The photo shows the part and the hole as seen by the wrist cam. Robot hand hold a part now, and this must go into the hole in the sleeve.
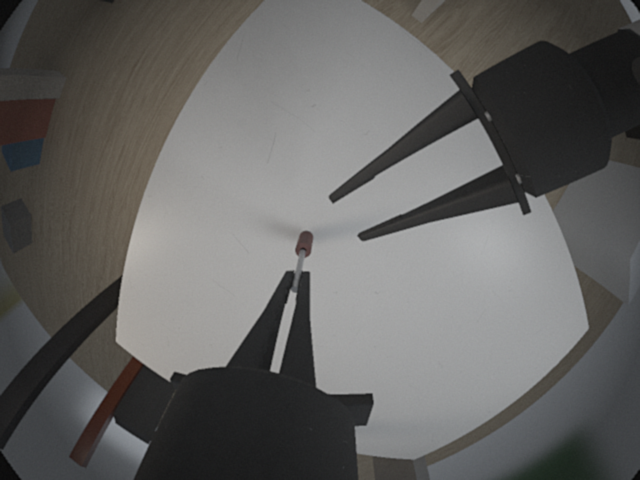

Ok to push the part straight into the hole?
Yes. It's lined up and straight, so push it straight in.
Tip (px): (302, 252)
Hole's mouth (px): (303, 250)
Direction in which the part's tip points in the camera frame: [0.00, -0.38, 0.92]
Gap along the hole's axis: 4.4 mm
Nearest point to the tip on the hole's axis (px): (302, 252)
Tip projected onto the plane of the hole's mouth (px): (303, 250)
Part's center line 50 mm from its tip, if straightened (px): (296, 277)
